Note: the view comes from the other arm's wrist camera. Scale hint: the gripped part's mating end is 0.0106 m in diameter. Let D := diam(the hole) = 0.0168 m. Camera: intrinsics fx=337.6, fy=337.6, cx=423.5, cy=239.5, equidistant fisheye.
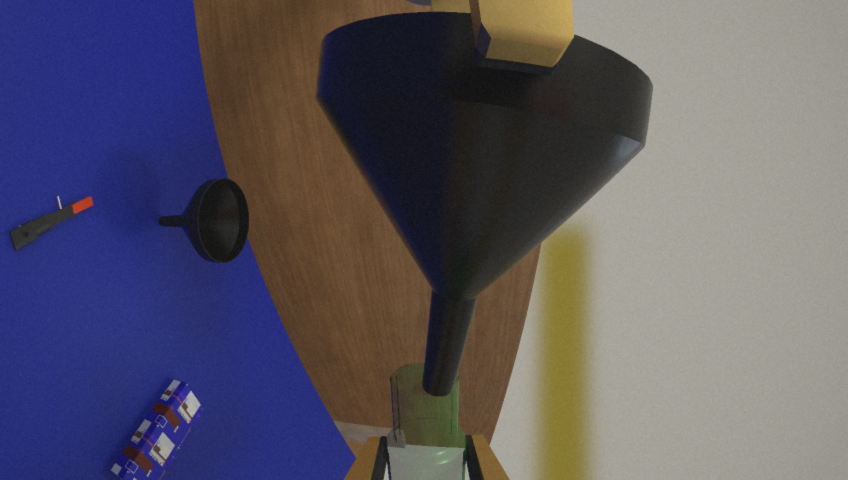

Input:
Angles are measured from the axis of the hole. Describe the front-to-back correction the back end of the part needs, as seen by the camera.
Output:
Leaning away from the camera

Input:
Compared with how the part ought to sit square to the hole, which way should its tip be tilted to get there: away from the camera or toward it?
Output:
Toward it

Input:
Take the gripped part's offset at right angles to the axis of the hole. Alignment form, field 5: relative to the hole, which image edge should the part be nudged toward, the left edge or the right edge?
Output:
Left edge

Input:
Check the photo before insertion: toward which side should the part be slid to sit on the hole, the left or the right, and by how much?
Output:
The left, 4 mm

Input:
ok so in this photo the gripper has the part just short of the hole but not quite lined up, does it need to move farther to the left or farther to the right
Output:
farther to the left

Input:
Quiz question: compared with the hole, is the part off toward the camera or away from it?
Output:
Toward it

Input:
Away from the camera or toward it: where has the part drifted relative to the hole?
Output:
Toward it

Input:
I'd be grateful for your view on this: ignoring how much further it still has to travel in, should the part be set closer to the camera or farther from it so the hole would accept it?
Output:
farther

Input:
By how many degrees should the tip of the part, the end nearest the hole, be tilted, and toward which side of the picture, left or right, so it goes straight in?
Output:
8° to the right
